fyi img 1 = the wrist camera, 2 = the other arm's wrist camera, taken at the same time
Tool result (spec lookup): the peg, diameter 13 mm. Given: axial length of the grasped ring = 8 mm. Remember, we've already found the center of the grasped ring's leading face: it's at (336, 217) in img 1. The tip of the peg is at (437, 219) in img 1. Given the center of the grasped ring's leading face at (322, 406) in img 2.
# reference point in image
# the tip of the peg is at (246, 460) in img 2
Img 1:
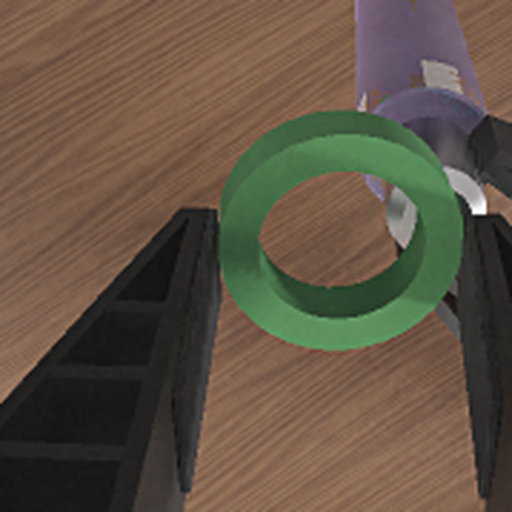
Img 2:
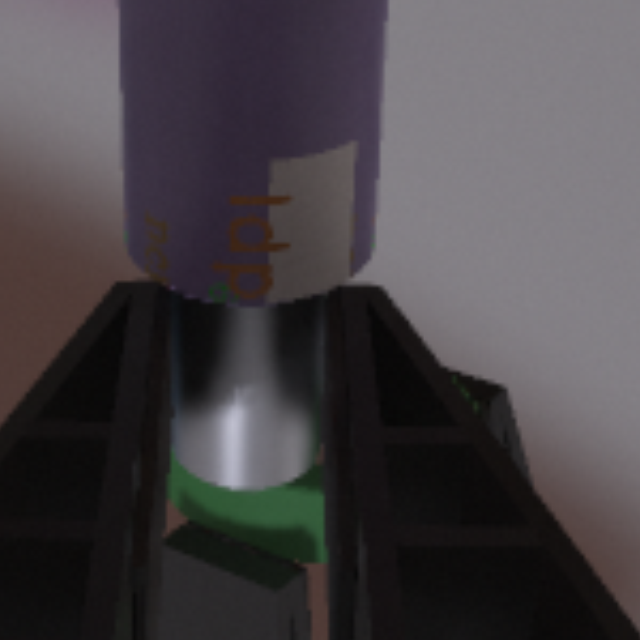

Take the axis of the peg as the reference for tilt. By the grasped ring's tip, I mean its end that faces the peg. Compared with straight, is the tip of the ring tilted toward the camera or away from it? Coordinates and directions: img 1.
The tip is tilted 3° toward the camera.

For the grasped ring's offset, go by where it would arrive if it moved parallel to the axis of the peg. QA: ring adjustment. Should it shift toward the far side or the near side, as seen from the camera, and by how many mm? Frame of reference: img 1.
Far side, 2.0 mm

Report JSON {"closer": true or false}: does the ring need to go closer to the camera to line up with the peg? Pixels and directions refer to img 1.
{"closer": false}

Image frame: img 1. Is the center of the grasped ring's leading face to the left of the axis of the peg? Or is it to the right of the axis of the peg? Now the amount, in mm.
left, 12.7 mm

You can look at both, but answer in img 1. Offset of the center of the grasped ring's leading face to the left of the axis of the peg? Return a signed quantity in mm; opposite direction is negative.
12.7

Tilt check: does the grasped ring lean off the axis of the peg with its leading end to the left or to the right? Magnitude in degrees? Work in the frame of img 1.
left, 6°

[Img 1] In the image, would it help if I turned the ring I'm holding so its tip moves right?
Yes
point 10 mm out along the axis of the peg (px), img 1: (443, 255)
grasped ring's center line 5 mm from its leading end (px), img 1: (340, 237)
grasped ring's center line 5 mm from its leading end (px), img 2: (319, 452)
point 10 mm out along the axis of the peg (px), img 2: (244, 547)
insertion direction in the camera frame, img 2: [0.00, -0.82, -0.58]
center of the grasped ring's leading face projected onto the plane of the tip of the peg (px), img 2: (323, 390)
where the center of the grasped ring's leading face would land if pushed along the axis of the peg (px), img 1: (336, 211)
